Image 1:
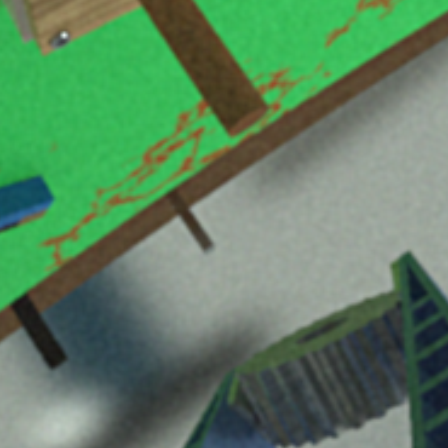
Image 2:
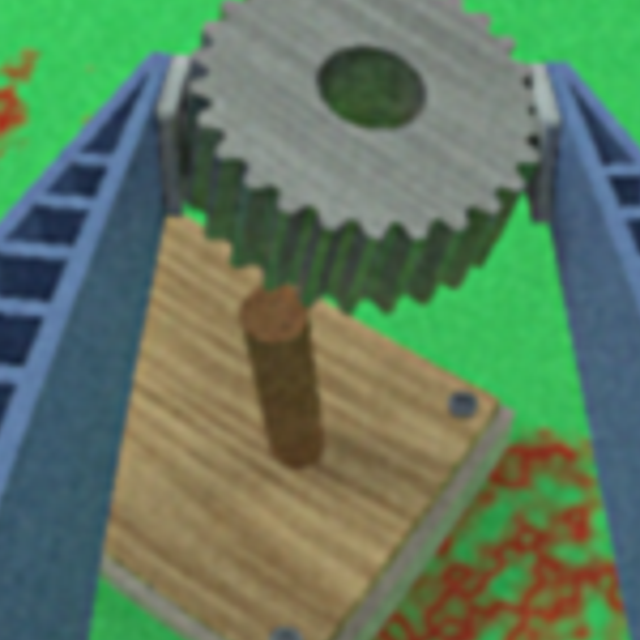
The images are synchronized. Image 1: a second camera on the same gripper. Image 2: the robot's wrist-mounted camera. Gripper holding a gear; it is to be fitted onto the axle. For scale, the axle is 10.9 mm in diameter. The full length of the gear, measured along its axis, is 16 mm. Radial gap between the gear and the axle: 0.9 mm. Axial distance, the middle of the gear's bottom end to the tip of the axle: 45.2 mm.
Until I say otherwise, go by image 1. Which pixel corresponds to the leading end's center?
(322,330)
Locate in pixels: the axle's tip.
(249,121)
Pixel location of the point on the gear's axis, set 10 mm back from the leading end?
(343,372)
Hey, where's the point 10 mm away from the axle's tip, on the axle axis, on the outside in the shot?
(275,158)
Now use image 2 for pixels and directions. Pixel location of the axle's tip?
(274,312)
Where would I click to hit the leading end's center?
(346,171)
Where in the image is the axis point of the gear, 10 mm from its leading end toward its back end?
(361,122)
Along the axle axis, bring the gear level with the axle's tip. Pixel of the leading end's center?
(355,342)
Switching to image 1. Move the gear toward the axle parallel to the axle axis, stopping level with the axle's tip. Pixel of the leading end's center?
(197,156)
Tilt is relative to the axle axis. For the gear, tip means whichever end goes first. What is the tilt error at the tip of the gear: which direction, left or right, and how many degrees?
Right, 11°
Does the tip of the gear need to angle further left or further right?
Further left
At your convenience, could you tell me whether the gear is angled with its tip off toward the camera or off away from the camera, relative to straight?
Toward
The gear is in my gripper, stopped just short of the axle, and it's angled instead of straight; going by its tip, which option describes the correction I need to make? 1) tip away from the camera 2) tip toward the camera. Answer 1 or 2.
1
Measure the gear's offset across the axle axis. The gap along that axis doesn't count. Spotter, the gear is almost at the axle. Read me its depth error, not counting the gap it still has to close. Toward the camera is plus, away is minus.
+1.3 mm
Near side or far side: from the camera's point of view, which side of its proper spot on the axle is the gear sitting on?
Near side
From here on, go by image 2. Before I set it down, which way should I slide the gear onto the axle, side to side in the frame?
Left
